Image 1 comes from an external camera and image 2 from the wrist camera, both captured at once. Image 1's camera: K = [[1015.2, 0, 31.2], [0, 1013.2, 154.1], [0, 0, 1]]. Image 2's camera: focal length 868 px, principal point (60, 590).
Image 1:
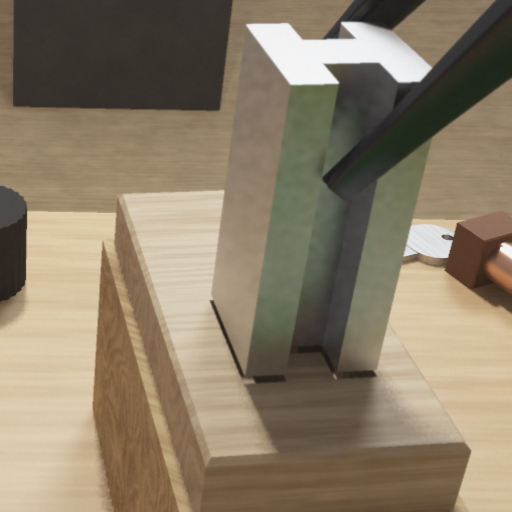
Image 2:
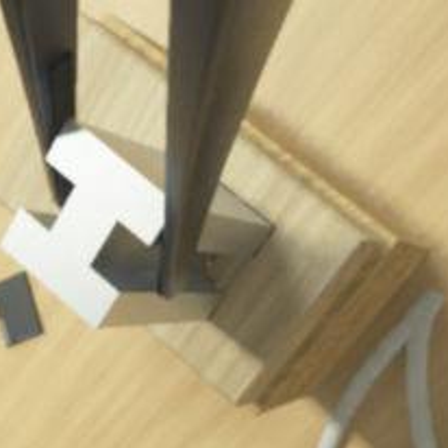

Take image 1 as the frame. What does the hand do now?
It's lined up and straight, so push it straight in.
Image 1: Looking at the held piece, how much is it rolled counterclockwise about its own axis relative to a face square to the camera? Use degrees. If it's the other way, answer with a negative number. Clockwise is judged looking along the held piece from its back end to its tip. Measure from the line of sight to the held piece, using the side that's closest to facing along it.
24
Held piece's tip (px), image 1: (289, 330)
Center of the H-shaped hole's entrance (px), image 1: (289, 336)
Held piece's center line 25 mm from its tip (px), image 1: (309, 221)
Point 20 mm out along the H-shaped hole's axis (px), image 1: (304, 251)
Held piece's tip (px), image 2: (198, 242)
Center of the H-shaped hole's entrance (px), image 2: (201, 242)
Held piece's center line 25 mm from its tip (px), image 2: (156, 236)
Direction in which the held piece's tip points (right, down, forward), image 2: [0.48, -0.28, 0.83]
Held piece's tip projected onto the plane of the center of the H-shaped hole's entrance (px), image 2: (200, 243)
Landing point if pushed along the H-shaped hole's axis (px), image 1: (288, 336)
